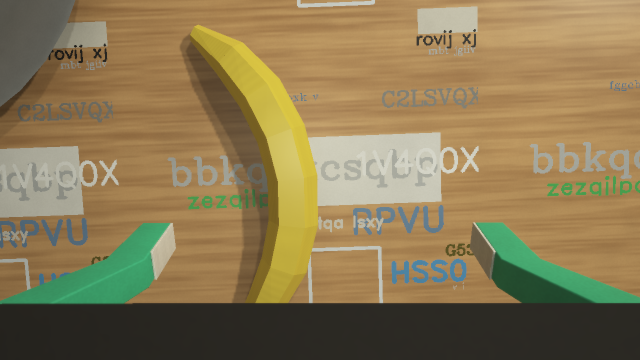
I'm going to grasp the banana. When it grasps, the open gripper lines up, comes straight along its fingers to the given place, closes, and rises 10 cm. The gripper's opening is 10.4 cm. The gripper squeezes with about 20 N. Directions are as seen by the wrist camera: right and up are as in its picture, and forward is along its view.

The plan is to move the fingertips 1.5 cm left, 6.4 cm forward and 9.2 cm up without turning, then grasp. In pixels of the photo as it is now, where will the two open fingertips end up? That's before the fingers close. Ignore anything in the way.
(185, 31) and (397, 31)

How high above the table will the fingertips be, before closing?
3.3 cm

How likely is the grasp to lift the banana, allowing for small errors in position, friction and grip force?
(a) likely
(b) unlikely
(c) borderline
b

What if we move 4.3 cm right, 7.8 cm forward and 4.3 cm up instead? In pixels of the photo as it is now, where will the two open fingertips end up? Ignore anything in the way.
(304, 135) and (504, 135)

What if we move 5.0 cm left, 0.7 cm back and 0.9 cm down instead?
(20, 266) and (329, 265)

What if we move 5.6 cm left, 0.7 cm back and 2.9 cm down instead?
(1, 324) and (311, 324)

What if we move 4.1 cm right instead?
(292, 235) and (589, 235)

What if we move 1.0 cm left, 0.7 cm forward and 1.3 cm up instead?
(153, 198) and (437, 198)

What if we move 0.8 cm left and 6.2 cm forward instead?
(199, 220) and (413, 219)

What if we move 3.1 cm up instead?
(174, 147) and (471, 146)
